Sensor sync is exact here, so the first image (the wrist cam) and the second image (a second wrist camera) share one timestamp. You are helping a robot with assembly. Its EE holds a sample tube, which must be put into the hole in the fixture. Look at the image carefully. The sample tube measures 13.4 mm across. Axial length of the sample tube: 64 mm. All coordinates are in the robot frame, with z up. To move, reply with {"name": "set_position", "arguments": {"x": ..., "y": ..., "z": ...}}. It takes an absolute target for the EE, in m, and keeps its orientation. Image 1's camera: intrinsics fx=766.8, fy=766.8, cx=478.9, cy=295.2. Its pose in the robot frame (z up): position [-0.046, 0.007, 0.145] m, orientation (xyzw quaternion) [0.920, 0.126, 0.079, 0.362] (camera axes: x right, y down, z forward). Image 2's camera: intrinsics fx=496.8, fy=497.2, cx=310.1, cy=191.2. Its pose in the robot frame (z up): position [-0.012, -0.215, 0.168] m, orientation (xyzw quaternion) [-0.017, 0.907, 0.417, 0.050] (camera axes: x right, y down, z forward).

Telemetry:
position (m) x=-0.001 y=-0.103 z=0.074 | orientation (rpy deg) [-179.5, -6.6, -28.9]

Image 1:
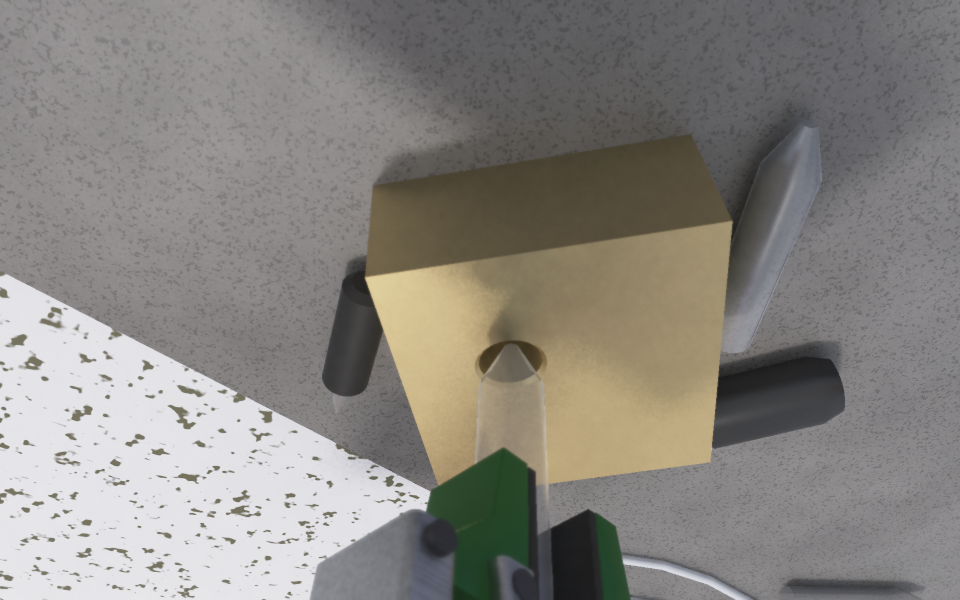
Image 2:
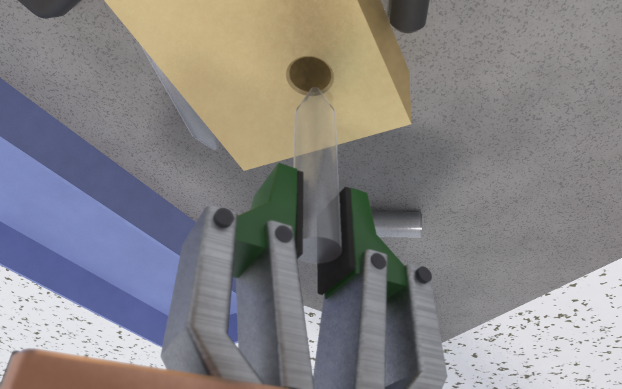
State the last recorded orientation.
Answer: [-179.5, -6.6, -28.9]
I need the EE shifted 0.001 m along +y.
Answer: {"name": "set_position", "arguments": {"x": -0.001, "y": -0.102, "z": 0.074}}
